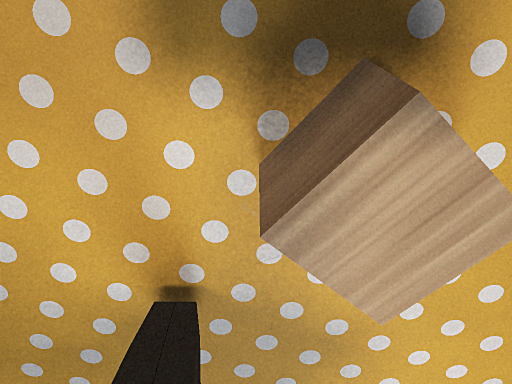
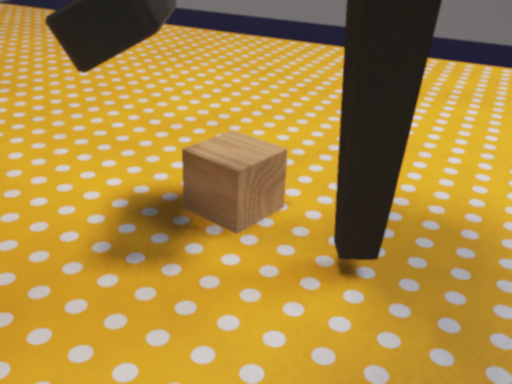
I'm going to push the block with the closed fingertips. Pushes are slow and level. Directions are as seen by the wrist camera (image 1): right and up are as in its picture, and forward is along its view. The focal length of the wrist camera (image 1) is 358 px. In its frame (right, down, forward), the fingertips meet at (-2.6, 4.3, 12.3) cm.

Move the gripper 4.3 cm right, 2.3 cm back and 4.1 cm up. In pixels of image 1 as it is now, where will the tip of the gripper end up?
(316, 199)

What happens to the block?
It slides along with almost no turn.
